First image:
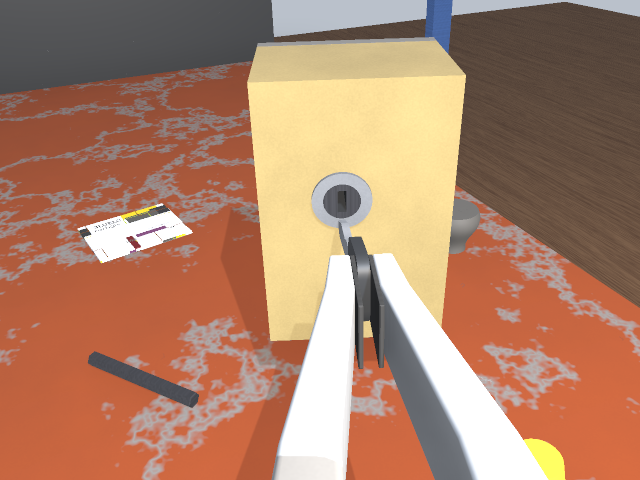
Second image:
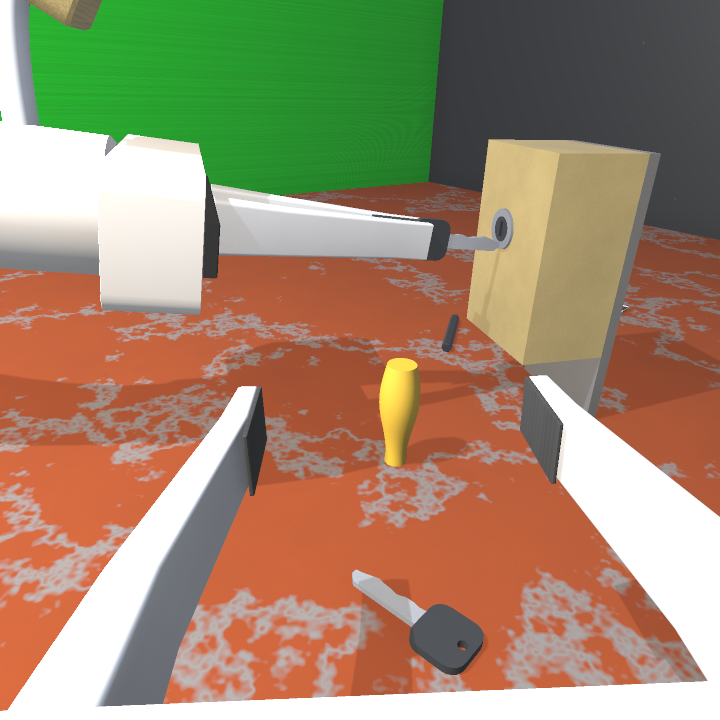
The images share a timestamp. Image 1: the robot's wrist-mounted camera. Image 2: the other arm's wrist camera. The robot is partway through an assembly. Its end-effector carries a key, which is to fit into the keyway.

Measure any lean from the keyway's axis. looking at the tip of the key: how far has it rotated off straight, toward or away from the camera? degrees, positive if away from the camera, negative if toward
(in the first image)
+6°
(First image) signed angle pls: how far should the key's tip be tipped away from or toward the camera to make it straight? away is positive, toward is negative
-6°
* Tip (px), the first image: (341, 222)
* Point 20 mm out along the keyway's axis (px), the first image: (345, 228)
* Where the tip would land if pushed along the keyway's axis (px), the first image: (341, 222)
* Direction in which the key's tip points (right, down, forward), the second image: [0.94, -0.02, 0.34]
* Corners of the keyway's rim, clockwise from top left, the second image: (500, 220), (503, 221), (501, 237), (498, 235)
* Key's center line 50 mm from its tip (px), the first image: (361, 287)
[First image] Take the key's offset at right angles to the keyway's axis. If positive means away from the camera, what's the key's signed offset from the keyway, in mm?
+8.6 mm
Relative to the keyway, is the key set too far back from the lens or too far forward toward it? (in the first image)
Too far back from the lens, 8.6 mm.
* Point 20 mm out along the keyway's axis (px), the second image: (468, 230)
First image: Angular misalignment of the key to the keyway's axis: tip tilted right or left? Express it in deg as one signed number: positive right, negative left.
-4
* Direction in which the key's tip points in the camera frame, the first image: [-0.09, -0.41, 0.91]
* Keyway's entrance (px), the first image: (342, 201)
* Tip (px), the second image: (498, 244)
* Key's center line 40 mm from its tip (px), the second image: (436, 239)
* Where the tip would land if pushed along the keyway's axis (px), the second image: (498, 244)
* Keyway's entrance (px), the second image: (501, 228)
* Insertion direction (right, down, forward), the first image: [-0.03, -0.51, 0.86]
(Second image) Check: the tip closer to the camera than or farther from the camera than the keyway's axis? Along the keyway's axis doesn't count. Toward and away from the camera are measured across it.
Farther
